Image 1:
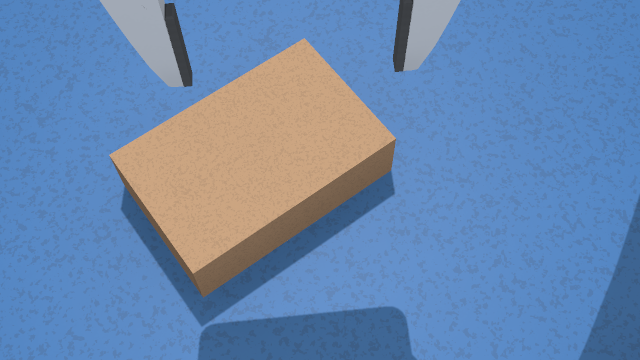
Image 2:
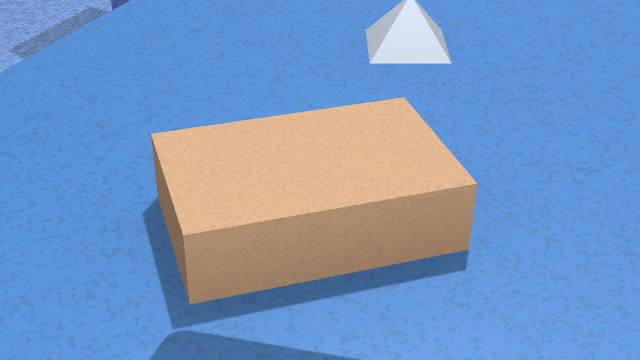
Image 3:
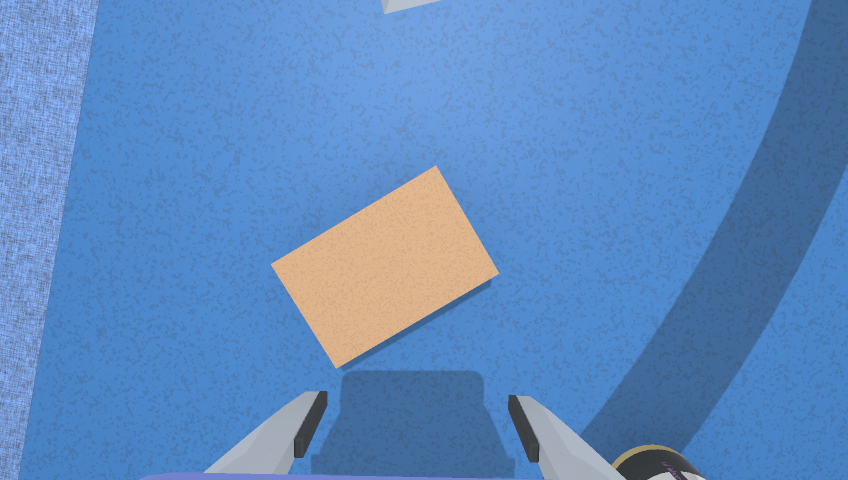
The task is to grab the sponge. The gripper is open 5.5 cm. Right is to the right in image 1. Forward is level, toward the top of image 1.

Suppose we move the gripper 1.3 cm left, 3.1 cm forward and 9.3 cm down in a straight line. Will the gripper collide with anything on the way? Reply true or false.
true
